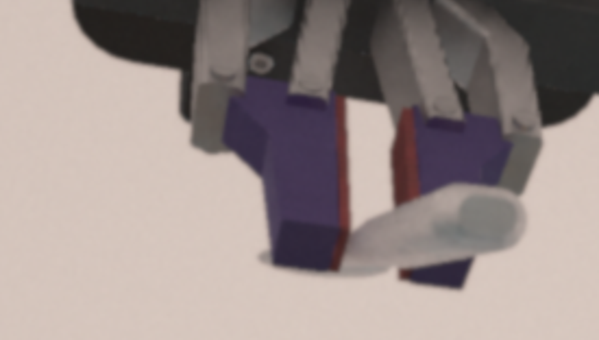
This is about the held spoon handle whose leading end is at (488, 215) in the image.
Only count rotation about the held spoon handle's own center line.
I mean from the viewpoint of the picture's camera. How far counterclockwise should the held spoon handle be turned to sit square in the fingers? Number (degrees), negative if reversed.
-2
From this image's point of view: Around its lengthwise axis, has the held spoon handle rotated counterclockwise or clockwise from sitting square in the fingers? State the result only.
Counterclockwise
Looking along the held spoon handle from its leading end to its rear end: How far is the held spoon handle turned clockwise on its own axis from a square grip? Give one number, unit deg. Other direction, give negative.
-2
